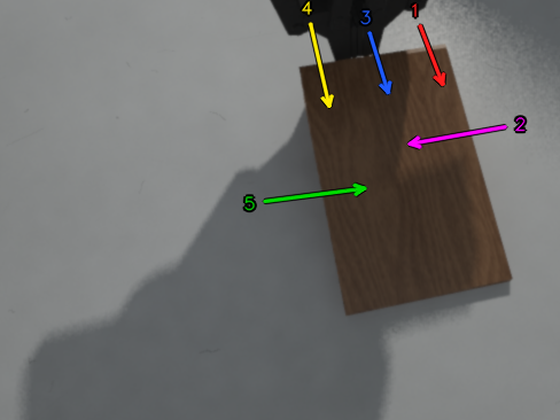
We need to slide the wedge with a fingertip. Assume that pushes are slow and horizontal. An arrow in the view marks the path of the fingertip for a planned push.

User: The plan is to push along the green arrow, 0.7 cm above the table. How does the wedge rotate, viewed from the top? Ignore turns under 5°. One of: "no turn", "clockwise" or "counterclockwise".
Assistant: counterclockwise
